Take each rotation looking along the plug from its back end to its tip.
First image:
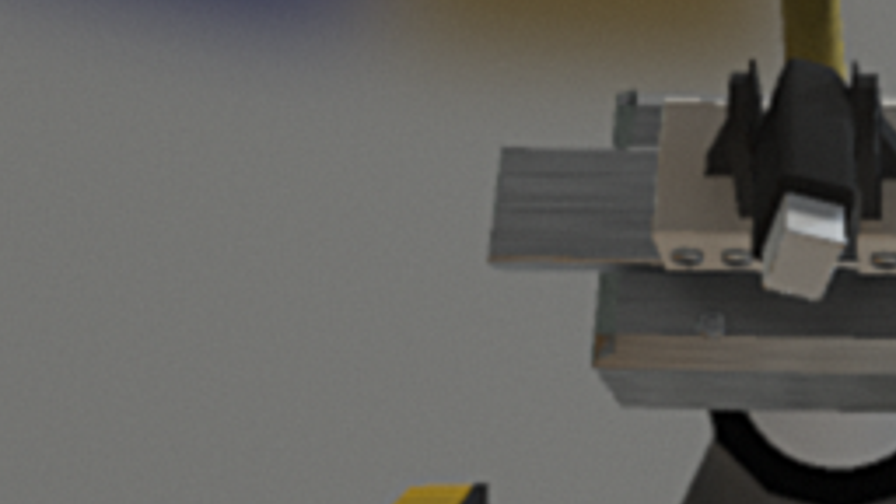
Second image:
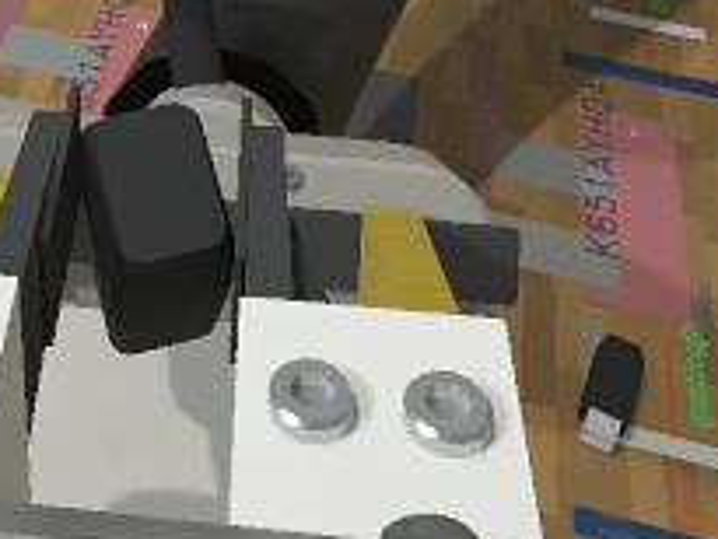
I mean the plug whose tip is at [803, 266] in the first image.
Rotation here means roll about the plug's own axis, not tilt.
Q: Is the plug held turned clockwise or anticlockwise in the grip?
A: Anticlockwise
